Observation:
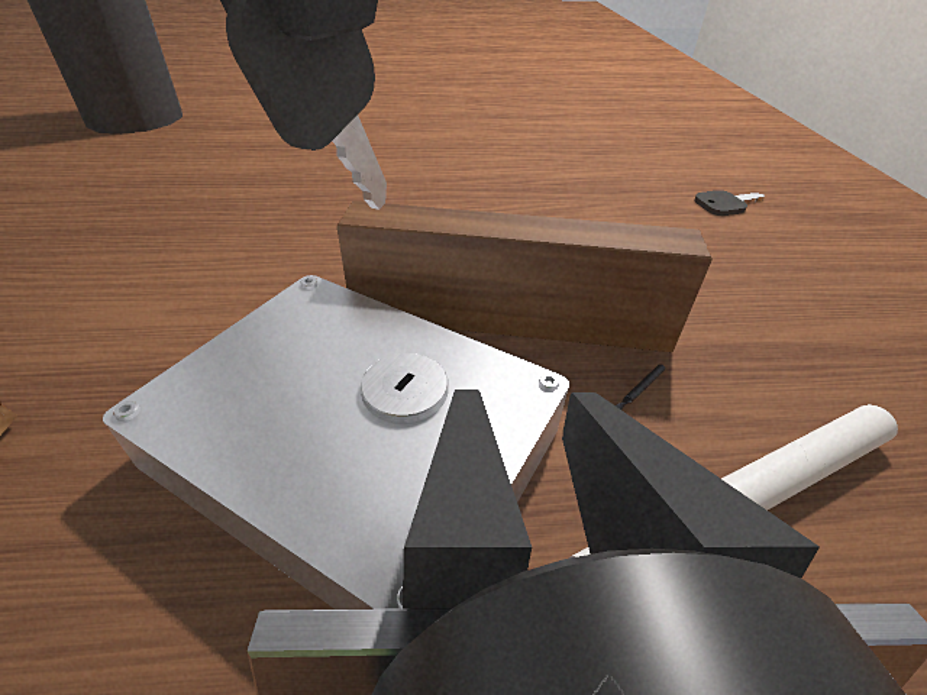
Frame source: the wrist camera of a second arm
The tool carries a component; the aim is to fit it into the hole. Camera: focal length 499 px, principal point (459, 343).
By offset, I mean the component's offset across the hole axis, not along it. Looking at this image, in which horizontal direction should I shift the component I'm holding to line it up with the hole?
To the right.

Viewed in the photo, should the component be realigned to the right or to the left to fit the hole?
Right

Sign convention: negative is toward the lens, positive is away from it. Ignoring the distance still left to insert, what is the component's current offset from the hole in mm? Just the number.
-4.4

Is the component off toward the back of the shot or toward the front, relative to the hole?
Toward the front

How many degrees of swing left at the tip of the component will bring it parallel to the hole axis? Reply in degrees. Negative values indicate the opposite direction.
16

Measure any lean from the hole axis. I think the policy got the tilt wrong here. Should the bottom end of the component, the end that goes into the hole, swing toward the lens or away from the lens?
toward

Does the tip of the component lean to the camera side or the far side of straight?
It leans to the far side, by 9°.

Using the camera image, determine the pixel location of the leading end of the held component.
(378, 205)

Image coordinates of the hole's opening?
(404, 381)

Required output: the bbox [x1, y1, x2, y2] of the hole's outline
[393, 372, 415, 391]

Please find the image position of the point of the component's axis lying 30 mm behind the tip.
(310, 56)

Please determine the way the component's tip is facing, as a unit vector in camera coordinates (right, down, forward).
[0.24, 0.57, 0.78]

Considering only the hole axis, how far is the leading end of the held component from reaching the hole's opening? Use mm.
58.2 mm

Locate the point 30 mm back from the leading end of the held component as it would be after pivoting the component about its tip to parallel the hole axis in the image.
(362, 38)

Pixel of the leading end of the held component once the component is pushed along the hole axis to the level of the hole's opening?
(396, 394)
